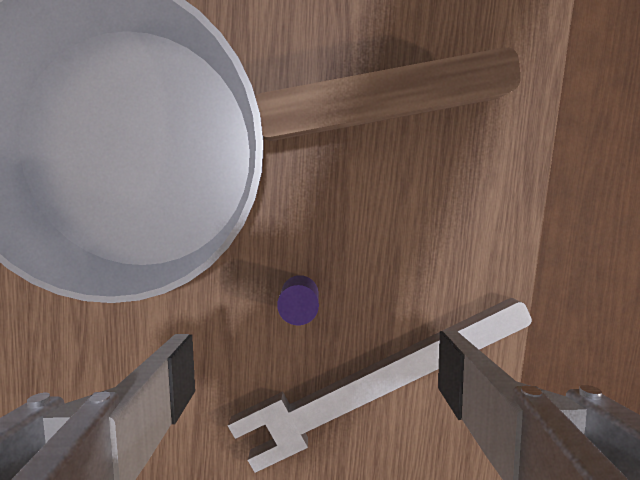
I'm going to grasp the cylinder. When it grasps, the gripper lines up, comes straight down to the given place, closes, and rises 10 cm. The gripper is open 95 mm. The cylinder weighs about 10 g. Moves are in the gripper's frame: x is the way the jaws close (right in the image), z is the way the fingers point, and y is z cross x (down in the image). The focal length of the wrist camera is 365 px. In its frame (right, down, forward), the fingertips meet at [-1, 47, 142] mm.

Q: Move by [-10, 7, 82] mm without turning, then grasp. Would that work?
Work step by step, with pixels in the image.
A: Open fingertips: [222, 312] and [377, 311]
Their height above the table: 12 mm
Way in: clear.
The fingers overlap it by 13 mm from their tips.
Width at the pads: 23 mm
Once gripped, the pads press on it head-on.
Weight: about 10 g
Center of mass: [299, 299], 5 mm horizontally from the middle of where it's gripped
The pads can hold that.
Answer: Yes
